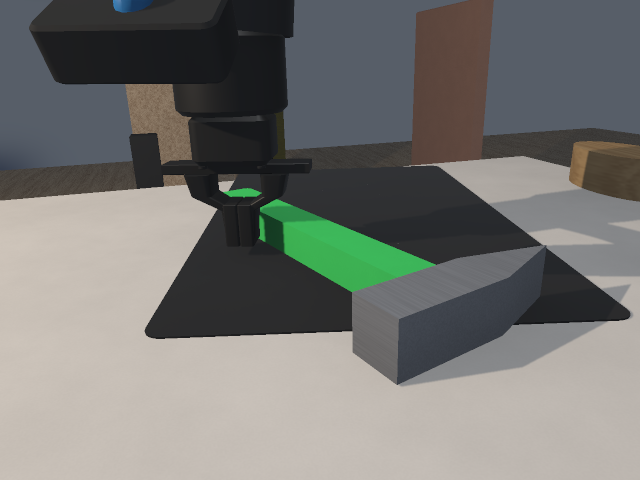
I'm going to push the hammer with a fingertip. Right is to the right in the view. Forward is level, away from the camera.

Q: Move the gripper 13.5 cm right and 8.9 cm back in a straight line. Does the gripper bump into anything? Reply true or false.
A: true
